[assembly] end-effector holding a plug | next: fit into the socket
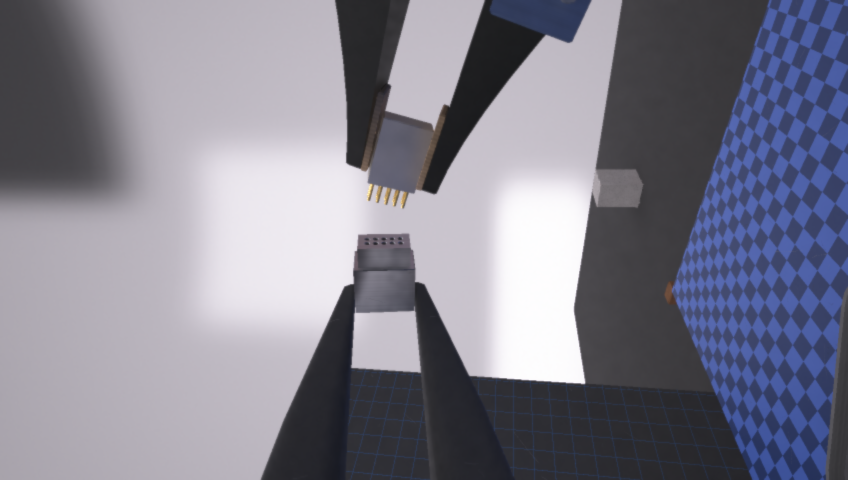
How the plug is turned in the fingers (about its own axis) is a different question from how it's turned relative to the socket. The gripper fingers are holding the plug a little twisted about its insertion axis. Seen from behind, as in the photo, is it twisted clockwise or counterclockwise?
Counterclockwise

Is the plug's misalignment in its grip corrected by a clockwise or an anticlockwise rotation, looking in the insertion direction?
Clockwise

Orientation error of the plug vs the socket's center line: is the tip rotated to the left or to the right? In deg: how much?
15° left

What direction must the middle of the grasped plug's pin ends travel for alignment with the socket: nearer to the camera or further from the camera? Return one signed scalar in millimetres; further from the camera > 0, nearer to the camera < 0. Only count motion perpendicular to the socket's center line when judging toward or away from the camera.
-1.4

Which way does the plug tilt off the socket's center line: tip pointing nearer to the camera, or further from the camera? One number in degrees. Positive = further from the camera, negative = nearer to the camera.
2
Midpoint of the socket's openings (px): (383, 241)
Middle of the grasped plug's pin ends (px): (385, 201)
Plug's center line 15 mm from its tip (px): (398, 155)
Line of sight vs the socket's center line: 58°
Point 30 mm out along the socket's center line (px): (382, 147)
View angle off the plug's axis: 62°
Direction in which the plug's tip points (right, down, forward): [-0.31, 0.80, 0.51]
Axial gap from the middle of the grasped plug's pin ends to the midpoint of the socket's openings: 12.8 mm
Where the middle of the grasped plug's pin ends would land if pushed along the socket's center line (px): (386, 238)
